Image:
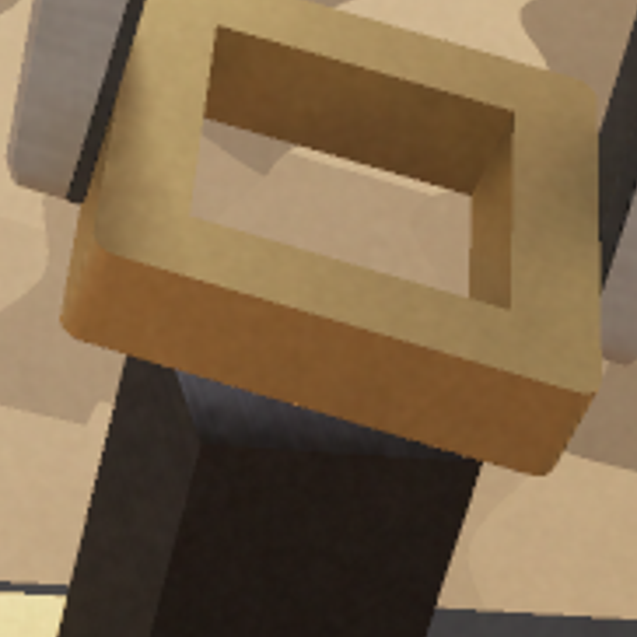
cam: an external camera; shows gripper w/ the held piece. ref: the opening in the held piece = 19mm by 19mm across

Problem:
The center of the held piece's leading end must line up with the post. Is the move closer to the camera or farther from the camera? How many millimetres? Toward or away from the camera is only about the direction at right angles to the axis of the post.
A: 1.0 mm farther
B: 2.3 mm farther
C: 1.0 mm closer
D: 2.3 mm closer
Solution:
A
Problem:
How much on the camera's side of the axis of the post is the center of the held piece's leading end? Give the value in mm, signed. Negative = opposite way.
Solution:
1.0
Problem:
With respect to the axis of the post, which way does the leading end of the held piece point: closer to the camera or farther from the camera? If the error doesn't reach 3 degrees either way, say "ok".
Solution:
farther
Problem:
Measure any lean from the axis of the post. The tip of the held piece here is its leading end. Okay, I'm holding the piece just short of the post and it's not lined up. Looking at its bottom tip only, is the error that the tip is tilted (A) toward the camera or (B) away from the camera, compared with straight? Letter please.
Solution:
B
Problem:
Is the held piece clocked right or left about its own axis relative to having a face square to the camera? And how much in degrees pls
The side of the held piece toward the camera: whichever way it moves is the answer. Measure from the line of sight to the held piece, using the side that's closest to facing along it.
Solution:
right, 12.0 degrees
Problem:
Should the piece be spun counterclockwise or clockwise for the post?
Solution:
Counterclockwise
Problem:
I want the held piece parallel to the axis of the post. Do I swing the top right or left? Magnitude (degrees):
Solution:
left, 7.0 degrees
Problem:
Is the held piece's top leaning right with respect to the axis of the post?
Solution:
yes
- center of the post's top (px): [308, 367]
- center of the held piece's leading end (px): [317, 248]
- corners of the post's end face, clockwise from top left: [144, 279], [406, 297], [483, 462], [200, 444]
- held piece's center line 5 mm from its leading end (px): [344, 189]
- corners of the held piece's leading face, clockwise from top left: [110, 39], [553, 168], [552, 485], [55, 337]
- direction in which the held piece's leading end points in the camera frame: [-0.17, 0.73, 0.66]
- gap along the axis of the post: 9.2 mm
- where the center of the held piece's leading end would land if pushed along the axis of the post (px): [283, 369]
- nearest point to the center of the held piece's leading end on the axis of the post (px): [342, 246]
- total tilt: 10.5 degrees
